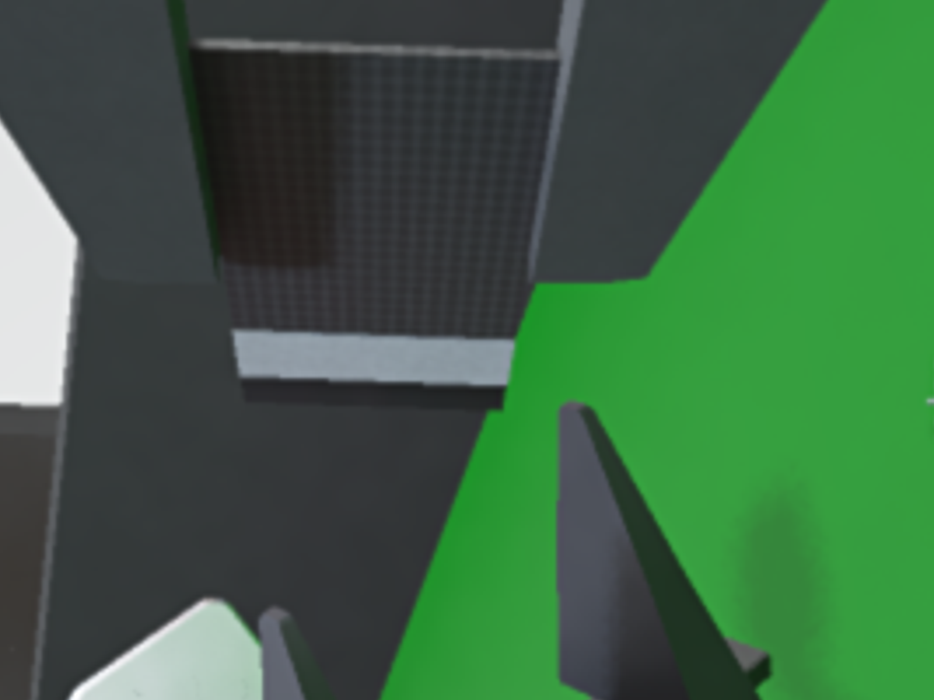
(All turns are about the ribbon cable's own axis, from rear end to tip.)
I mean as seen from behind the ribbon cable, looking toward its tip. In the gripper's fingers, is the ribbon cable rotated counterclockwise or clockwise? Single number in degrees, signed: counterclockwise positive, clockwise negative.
-2

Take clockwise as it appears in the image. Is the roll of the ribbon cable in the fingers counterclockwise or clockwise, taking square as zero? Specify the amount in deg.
clockwise, 2 degrees

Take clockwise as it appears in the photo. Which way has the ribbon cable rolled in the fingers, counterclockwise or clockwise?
clockwise

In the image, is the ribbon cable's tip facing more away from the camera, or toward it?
away
